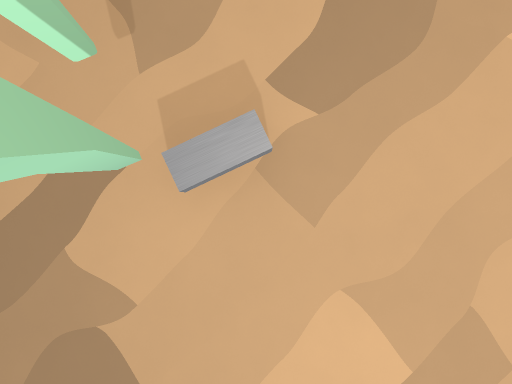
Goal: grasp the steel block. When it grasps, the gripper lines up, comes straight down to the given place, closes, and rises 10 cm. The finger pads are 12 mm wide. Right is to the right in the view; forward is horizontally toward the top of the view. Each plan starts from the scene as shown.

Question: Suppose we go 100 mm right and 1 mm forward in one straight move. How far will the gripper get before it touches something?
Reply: All the way

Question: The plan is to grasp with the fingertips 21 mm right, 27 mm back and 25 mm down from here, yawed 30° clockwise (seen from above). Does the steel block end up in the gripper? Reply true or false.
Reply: false

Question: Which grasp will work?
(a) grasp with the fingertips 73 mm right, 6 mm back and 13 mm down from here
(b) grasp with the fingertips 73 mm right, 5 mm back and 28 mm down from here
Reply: (b)

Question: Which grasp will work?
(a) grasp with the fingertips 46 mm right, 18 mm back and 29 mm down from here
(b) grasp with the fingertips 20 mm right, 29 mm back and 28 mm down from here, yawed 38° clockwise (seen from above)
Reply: (a)

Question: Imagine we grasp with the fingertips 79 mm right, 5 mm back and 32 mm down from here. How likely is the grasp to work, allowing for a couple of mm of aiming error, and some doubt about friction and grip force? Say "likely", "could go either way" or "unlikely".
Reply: could go either way

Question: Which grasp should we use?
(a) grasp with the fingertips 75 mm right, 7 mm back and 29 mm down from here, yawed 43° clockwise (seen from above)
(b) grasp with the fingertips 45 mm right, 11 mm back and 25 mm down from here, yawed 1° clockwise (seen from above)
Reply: (b)

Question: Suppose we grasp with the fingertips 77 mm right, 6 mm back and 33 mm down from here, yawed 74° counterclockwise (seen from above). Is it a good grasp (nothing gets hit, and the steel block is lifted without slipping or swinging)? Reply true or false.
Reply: false

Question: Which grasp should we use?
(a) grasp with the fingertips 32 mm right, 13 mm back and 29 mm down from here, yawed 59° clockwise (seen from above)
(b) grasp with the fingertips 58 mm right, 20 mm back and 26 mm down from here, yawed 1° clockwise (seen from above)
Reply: (b)

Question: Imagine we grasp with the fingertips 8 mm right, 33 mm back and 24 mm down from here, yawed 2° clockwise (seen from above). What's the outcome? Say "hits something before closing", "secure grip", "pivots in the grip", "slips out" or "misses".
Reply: misses
